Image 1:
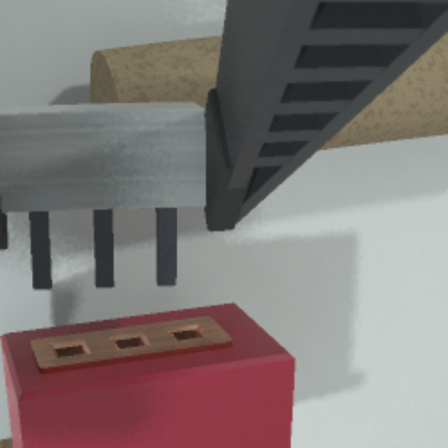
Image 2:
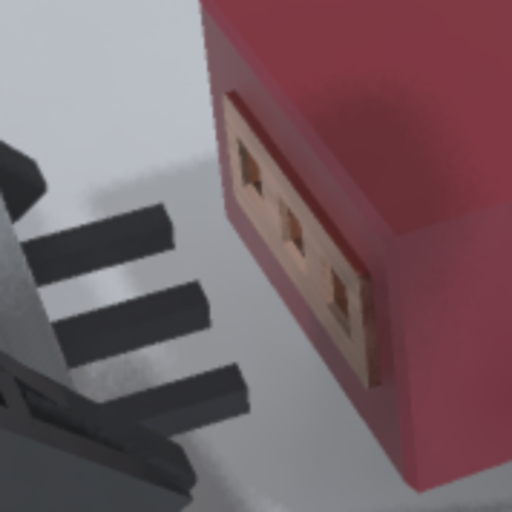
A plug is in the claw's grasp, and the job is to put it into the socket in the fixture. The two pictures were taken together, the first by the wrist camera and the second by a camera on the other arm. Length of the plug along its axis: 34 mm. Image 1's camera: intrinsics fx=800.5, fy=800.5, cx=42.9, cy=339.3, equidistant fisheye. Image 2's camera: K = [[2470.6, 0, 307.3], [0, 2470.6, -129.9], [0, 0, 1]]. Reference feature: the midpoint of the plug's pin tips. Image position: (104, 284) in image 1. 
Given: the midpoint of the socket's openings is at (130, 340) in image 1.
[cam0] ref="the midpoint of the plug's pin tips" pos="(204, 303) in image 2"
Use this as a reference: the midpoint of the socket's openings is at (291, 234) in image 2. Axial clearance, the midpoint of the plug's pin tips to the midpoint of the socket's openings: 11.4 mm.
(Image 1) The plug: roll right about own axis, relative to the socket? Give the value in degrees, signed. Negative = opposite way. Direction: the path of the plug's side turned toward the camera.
-10
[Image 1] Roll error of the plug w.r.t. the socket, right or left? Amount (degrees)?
Left, 10°
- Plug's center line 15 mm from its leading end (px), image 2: (63, 344)
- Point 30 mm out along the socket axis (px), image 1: (122, 191)
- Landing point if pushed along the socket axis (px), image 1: (107, 339)
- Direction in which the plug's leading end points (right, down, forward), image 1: [0.05, 0.93, 0.38]
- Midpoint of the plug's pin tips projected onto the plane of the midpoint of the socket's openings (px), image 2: (308, 271)
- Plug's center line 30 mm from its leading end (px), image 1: (100, 130)
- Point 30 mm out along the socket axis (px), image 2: (16, 319)
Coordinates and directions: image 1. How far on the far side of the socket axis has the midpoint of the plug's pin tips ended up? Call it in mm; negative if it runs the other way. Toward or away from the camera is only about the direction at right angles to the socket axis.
1.2
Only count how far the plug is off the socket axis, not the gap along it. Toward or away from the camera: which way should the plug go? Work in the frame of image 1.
Toward the camera
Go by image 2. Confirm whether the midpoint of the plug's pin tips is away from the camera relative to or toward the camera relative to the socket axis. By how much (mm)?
Toward, 1.9 mm
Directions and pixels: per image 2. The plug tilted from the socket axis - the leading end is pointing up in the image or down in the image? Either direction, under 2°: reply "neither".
neither
